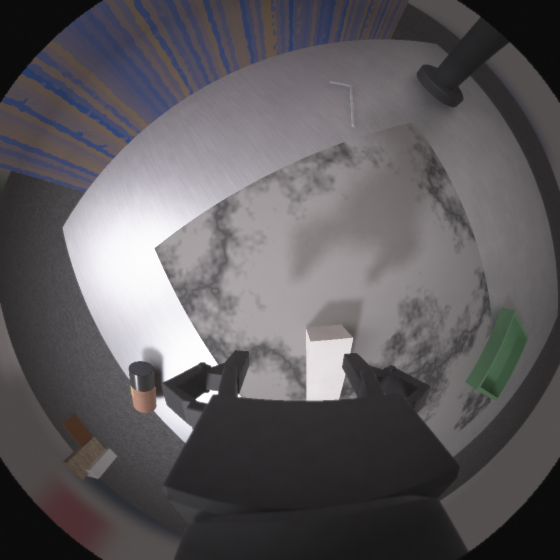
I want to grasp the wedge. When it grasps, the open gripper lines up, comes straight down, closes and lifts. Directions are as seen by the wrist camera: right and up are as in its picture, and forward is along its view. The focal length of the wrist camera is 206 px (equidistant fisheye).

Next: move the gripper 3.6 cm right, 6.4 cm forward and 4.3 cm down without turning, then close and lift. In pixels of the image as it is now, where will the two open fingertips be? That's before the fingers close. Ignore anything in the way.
(296, 375) and (354, 373)

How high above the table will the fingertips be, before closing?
1.2 cm

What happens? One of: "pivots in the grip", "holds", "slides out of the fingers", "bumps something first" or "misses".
holds
